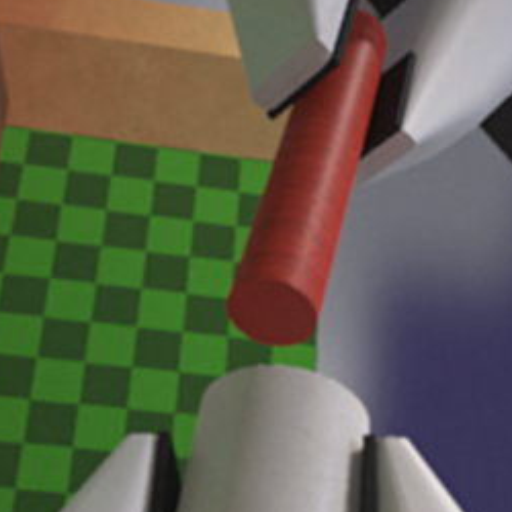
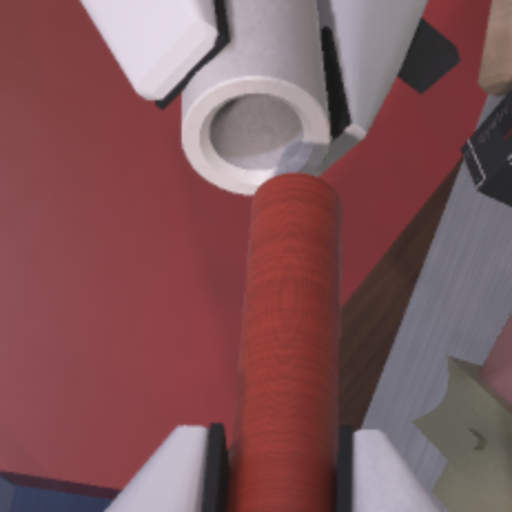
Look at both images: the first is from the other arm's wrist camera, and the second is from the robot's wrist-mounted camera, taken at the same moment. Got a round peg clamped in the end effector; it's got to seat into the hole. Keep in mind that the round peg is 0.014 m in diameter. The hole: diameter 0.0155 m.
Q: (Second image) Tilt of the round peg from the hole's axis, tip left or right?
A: right
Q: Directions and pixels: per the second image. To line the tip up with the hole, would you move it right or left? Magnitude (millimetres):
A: 5.7 mm left
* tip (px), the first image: (271, 313)
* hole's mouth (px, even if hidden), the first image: (285, 416)
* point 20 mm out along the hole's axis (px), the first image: (301, 312)
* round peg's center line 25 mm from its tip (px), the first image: (302, 207)
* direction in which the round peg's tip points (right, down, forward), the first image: [-0.17, 0.79, -0.59]
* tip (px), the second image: (297, 207)
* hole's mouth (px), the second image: (256, 140)
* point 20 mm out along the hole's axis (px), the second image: (261, 230)
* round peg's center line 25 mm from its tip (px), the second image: (290, 333)
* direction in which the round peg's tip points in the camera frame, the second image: [0.00, -0.85, 0.53]
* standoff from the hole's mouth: 15.6 mm
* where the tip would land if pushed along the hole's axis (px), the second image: (291, 138)
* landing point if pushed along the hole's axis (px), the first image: (256, 397)
